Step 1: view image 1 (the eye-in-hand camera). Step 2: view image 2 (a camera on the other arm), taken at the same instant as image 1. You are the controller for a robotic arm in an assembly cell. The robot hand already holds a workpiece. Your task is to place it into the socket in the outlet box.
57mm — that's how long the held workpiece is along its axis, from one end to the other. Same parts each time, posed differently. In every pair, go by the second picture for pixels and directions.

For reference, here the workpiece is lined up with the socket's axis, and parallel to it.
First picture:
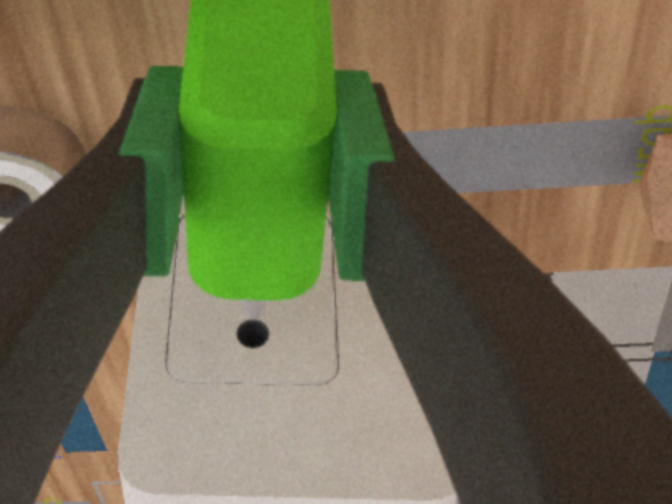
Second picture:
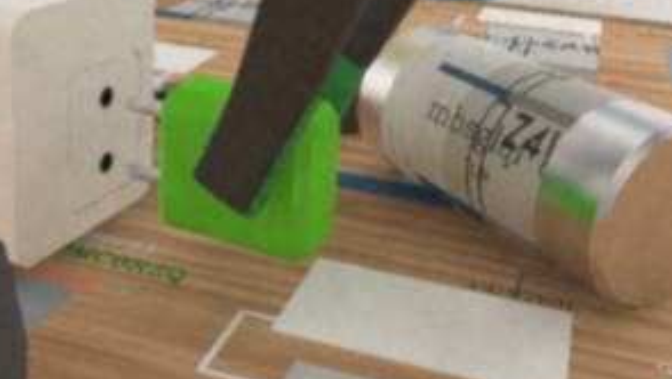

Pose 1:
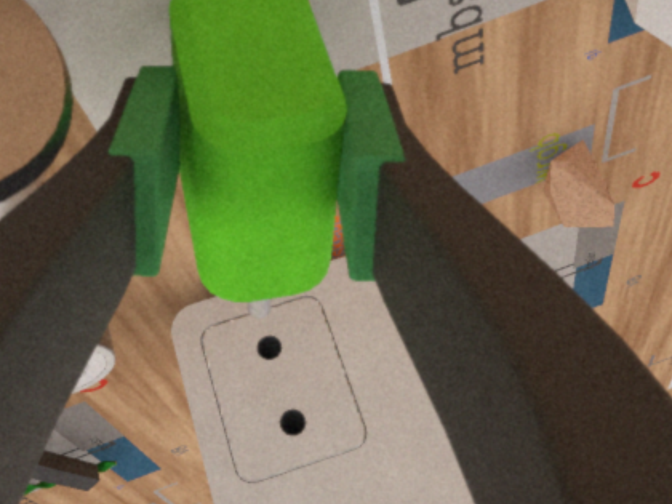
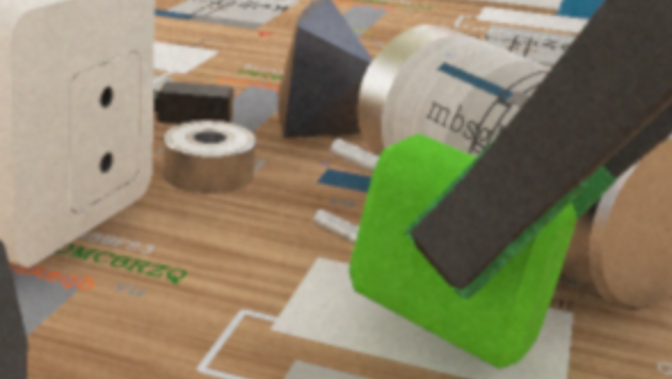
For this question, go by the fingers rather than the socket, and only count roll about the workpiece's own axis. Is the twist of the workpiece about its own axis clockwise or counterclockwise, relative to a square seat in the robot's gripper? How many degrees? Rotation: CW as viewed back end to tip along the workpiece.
counterclockwise, 12.2 degrees
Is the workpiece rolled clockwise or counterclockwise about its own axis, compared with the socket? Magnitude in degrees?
clockwise, 4.9 degrees

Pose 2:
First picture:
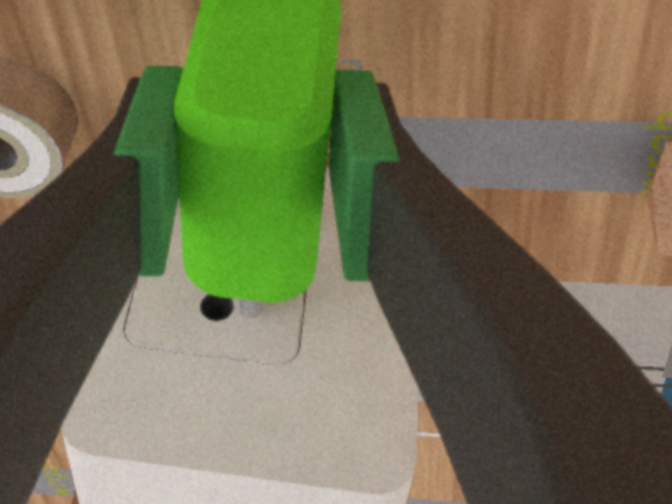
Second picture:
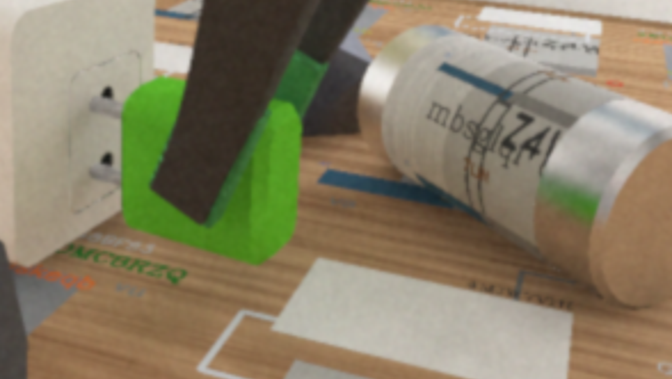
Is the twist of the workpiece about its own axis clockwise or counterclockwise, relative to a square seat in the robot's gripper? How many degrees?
clockwise, 6.3 degrees
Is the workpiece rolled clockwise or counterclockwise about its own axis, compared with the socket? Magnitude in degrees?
counterclockwise, 0.4 degrees

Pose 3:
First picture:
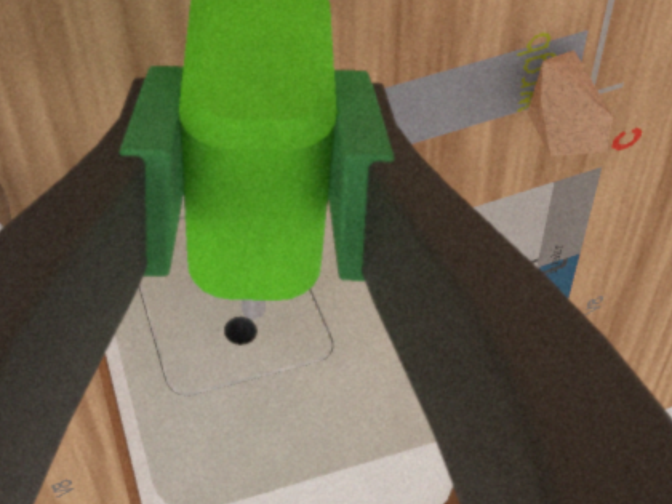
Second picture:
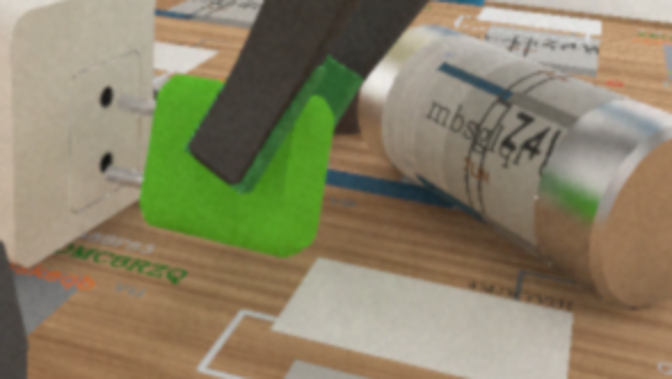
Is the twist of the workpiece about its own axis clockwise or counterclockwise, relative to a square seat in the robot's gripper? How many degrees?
0.0 degrees
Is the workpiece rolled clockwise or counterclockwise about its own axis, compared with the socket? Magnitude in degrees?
clockwise, 19.0 degrees

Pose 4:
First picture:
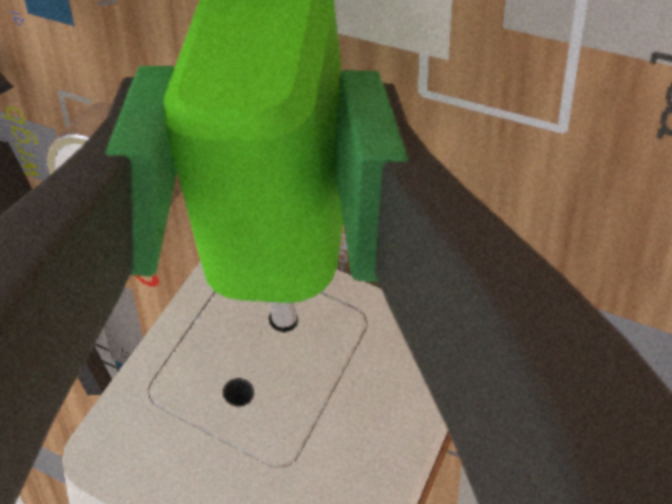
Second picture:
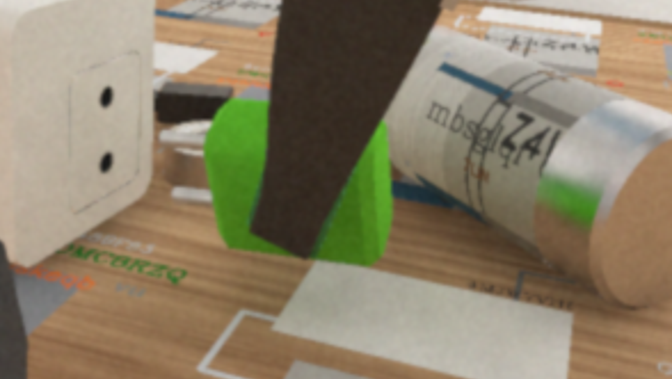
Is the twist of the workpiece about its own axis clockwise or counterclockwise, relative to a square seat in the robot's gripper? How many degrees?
clockwise, 9.0 degrees
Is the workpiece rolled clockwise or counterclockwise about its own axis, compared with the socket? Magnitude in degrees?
counterclockwise, 18.3 degrees

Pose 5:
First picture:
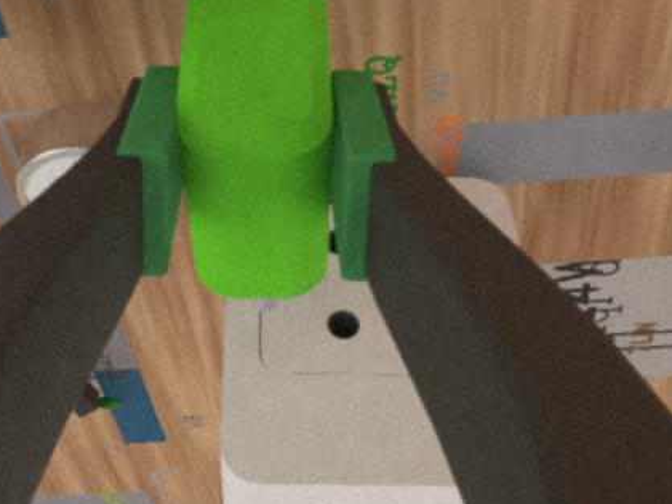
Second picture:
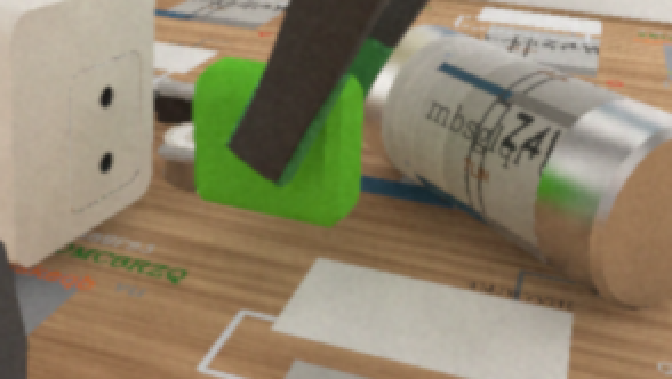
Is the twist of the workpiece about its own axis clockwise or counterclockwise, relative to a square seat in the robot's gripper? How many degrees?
counterclockwise, 0.1 degrees
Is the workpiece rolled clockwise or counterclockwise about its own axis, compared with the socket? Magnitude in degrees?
clockwise, 0.5 degrees
